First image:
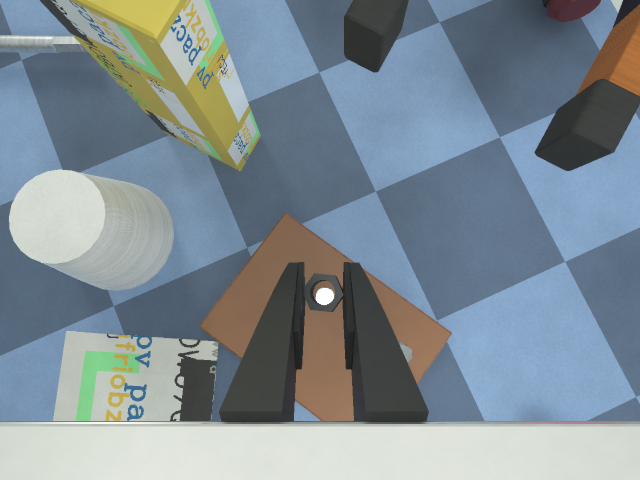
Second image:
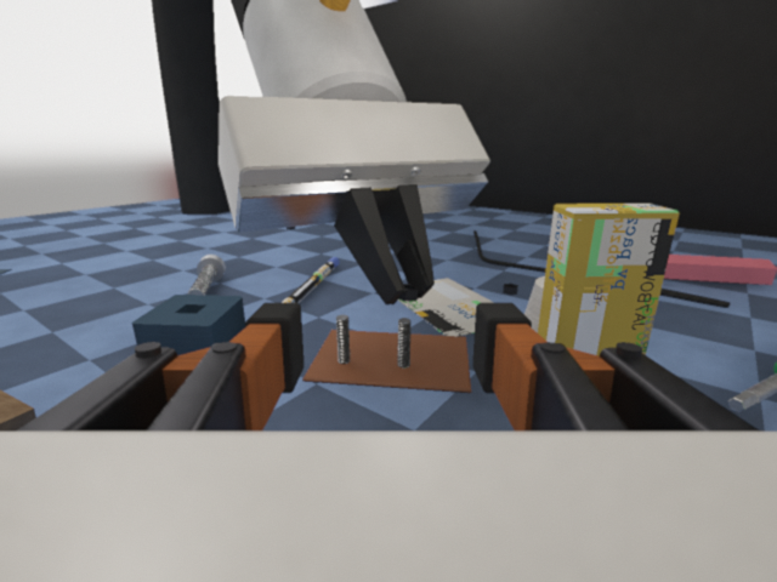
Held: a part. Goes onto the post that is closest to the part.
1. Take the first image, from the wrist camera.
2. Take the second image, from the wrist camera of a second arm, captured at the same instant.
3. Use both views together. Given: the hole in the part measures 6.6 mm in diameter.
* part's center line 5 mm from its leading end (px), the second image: (407, 287)
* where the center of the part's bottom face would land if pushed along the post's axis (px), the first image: (325, 293)
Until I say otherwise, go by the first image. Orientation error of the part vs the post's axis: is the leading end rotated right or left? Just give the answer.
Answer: right
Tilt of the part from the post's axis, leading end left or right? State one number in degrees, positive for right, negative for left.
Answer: 7.9
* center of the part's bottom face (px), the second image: (406, 298)
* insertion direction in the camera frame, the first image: [0.00, 0.13, 0.99]
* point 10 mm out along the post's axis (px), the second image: (404, 299)
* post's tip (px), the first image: (324, 297)
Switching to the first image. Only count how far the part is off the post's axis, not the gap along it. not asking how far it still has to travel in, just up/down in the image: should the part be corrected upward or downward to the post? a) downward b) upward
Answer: a
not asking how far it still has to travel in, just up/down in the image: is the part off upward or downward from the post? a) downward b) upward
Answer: b
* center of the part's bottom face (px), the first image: (325, 292)
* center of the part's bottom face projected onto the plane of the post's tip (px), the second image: (405, 321)
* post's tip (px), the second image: (404, 320)
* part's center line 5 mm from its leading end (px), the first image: (322, 292)
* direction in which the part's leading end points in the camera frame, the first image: [0.14, 0.13, 0.98]
